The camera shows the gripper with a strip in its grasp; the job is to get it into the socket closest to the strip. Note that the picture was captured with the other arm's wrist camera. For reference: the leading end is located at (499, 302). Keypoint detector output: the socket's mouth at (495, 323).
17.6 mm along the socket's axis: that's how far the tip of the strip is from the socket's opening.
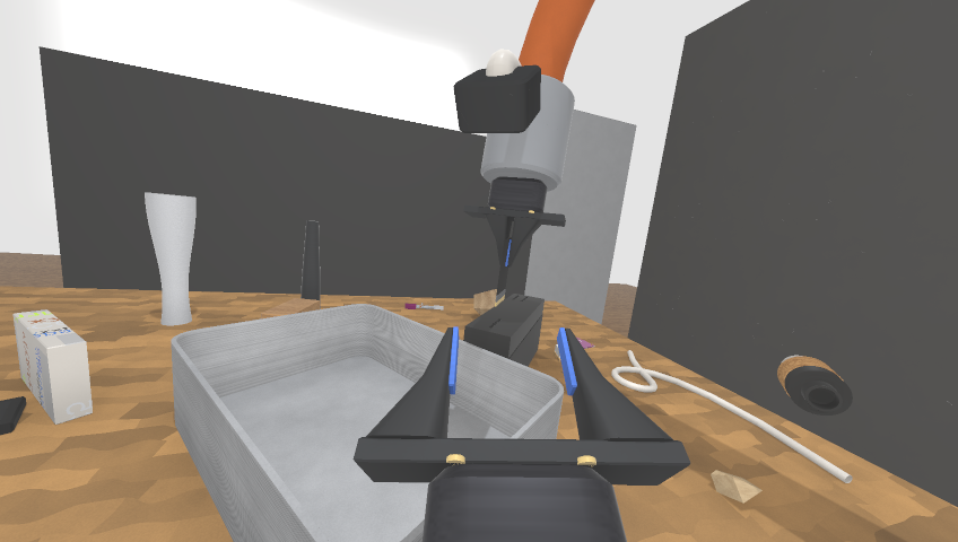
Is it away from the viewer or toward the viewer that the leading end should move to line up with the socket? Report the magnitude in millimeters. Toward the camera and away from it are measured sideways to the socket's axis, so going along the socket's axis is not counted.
Hard to tell from this view: probably between 12 mm toward and 2 mm away. I'd look again from closer, or from another side.
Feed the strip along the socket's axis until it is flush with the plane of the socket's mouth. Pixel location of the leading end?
(497, 321)
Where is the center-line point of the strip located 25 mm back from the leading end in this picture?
(503, 275)
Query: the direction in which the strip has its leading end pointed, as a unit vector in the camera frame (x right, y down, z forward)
[-0.11, 0.97, 0.22]
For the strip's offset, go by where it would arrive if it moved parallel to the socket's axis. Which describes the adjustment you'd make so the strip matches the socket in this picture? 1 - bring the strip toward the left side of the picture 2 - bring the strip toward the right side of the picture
1
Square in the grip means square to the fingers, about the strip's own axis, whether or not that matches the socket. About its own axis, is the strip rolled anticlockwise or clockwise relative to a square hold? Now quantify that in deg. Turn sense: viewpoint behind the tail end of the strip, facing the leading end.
0.0°
